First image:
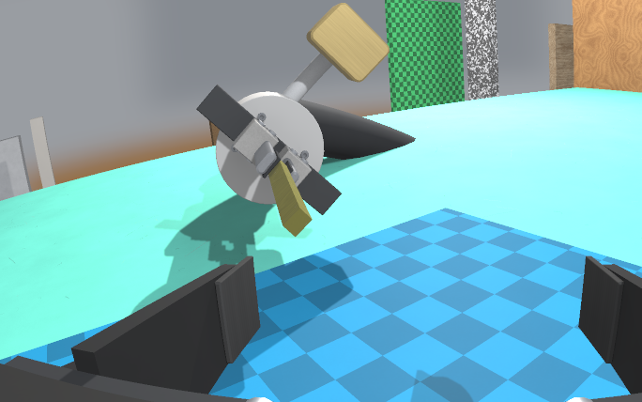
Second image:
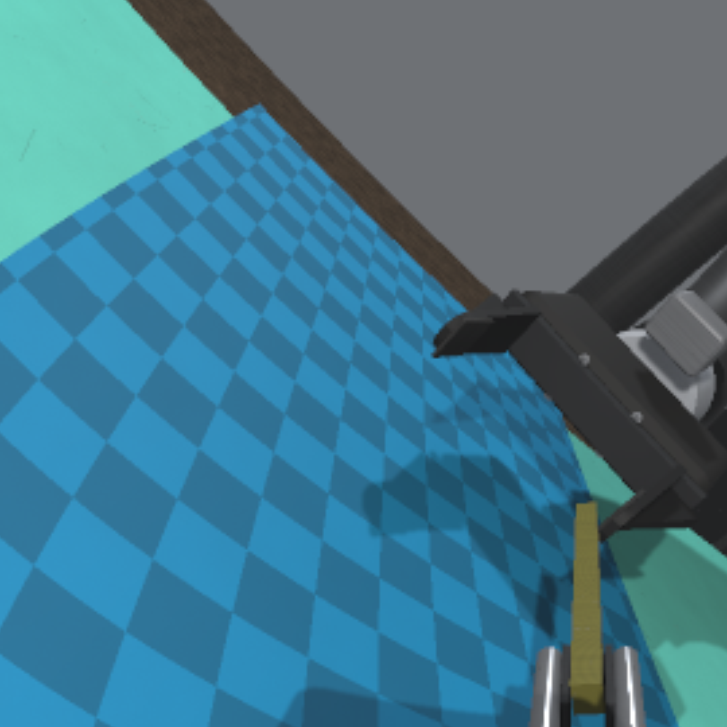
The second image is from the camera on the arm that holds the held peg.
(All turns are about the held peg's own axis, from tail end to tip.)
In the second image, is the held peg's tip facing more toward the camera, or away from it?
away

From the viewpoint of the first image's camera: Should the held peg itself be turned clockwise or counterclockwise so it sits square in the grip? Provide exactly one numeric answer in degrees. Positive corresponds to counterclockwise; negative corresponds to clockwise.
4
